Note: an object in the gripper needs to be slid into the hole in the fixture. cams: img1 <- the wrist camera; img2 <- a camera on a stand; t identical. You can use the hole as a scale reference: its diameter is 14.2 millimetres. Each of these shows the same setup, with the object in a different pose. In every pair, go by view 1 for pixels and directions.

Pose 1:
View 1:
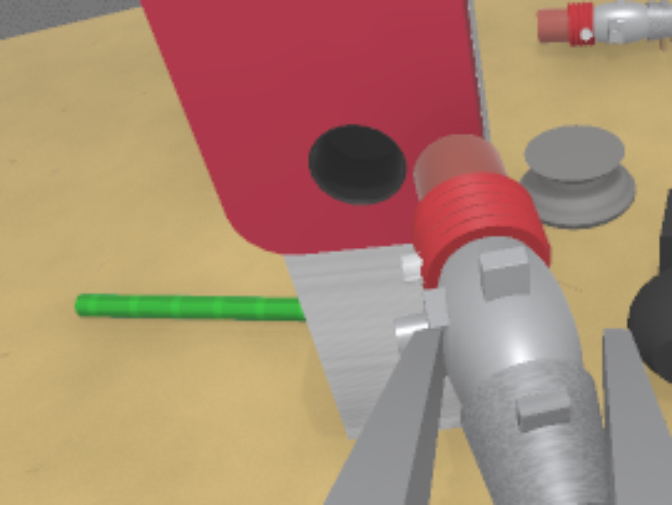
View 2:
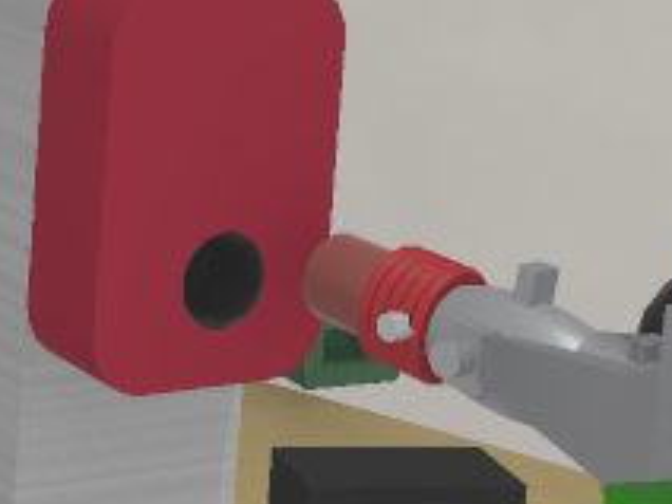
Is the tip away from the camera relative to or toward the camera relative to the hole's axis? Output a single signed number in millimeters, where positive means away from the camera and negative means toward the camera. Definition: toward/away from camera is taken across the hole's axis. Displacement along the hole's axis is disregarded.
-5
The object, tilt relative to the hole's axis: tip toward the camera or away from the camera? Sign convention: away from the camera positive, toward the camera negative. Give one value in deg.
-2
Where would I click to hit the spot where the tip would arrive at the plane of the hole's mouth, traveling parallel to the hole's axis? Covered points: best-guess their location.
(457, 149)
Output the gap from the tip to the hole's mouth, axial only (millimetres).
6 mm

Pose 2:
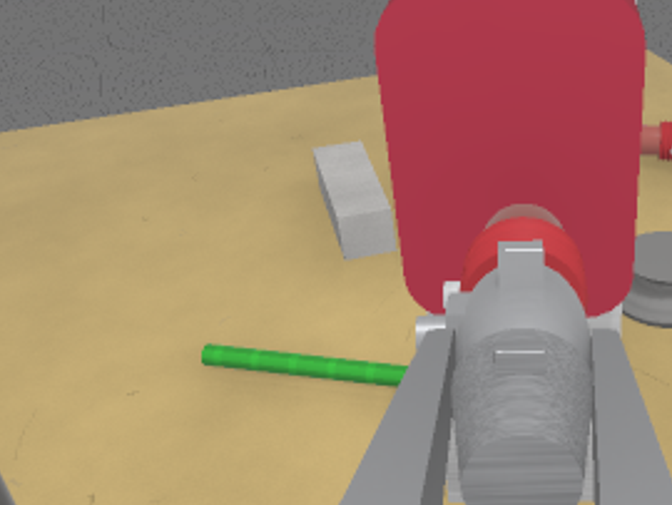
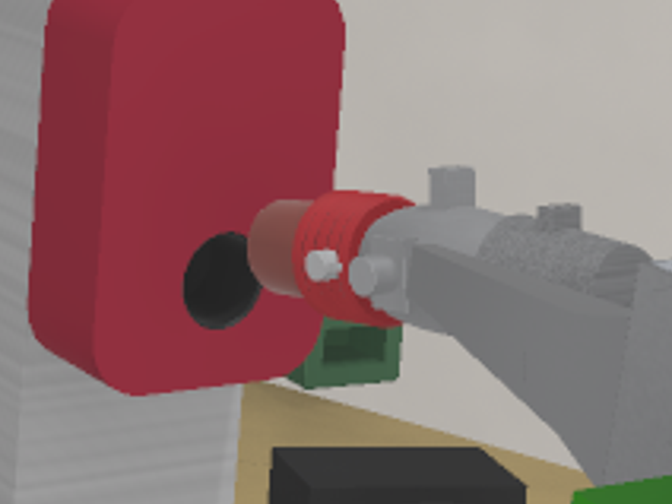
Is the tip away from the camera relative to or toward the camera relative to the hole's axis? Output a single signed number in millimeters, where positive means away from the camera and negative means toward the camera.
-9
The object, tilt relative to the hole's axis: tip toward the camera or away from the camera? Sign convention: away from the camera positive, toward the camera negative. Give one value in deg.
+10
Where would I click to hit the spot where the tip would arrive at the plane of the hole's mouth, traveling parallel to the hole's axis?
(525, 203)
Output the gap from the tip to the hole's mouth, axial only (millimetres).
13 mm

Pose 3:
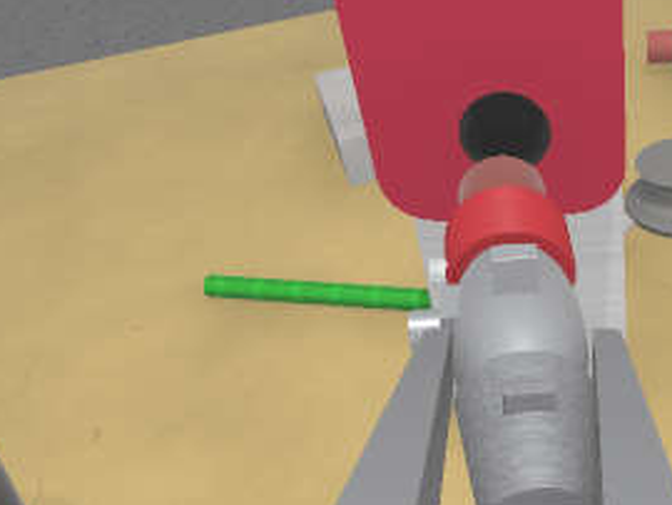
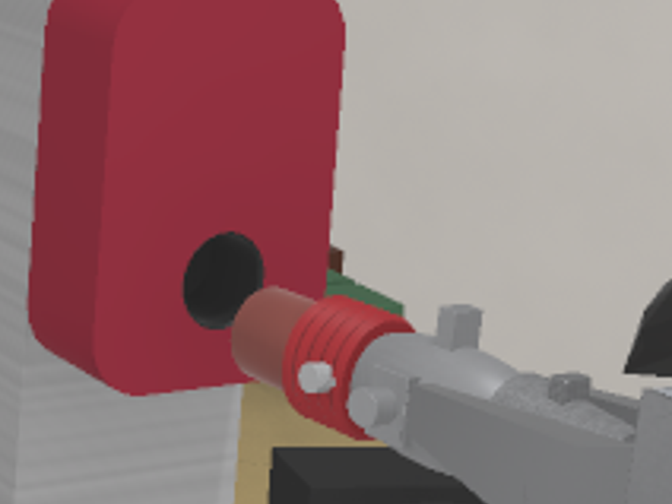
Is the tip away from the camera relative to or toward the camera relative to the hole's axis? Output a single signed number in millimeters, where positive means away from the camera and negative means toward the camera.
+4
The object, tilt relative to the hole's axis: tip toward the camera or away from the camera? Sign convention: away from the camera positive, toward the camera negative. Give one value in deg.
+1
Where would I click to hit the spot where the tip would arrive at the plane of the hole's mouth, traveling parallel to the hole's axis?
(505, 157)
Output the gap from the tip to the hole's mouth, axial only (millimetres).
11 mm

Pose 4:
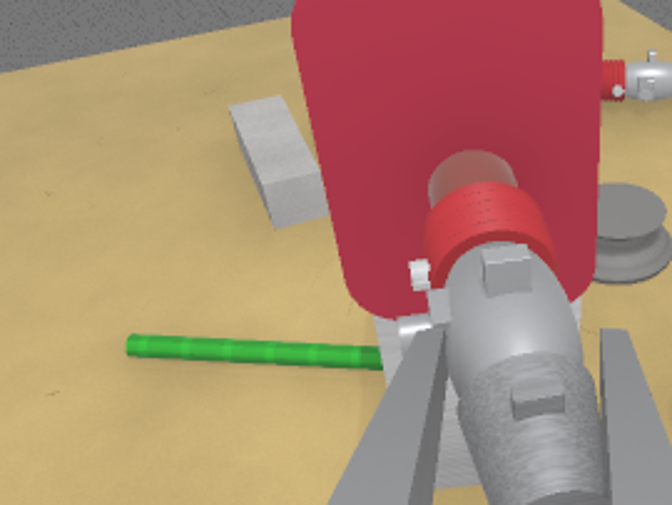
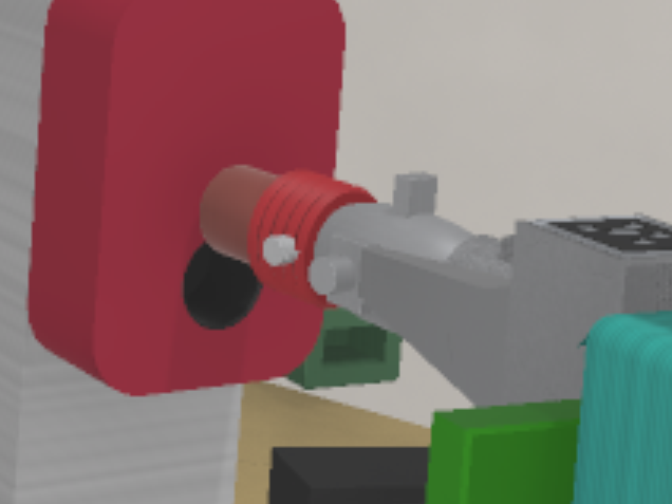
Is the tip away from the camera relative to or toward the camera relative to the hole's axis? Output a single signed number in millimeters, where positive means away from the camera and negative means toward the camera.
-12
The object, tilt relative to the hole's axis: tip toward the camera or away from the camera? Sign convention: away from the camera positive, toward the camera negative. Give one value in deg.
-1
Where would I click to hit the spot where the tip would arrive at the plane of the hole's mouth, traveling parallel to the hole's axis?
(471, 182)
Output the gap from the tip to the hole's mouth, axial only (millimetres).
1 mm

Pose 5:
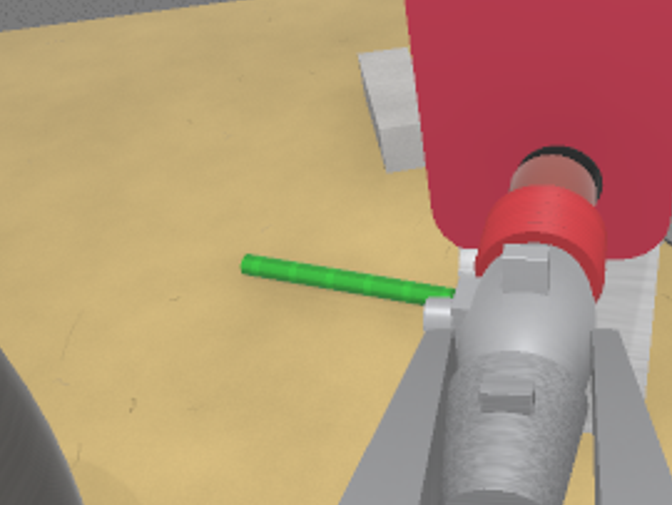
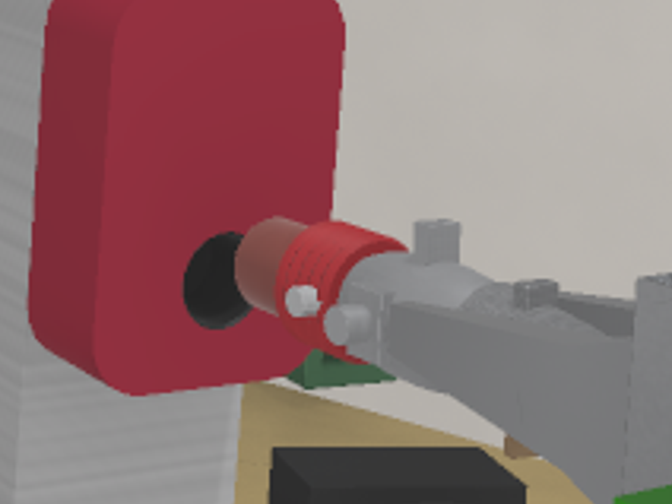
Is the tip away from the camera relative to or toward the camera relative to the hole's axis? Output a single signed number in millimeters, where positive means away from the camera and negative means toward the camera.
-6
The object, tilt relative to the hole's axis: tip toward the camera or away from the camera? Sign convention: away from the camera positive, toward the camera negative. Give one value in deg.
+2
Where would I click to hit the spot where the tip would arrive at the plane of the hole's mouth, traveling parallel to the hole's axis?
(558, 154)
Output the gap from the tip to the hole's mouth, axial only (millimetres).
11 mm

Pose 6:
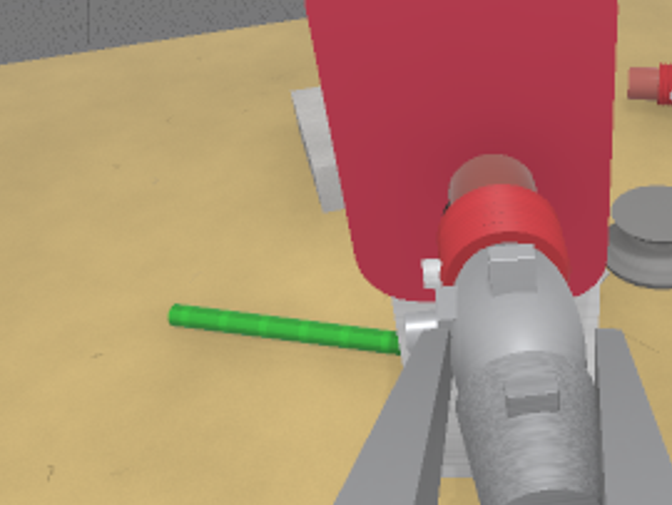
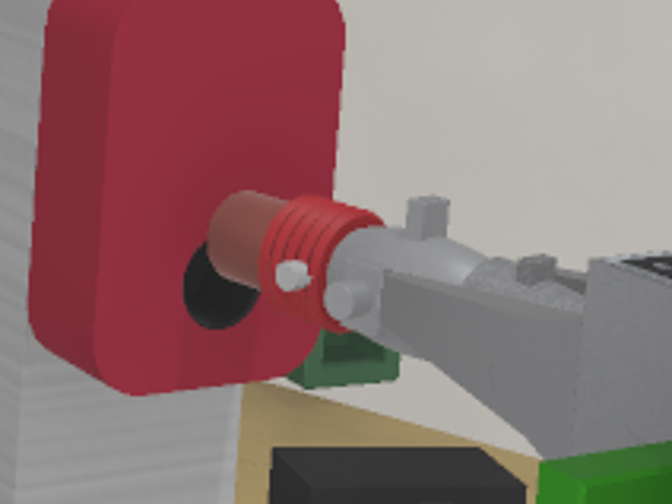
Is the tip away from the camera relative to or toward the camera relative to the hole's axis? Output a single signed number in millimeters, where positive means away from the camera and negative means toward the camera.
-8
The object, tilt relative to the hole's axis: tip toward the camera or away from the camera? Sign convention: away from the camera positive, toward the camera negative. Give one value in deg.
+2
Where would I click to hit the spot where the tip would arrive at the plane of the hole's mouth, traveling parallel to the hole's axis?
(492, 186)
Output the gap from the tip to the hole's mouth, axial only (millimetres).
1 mm
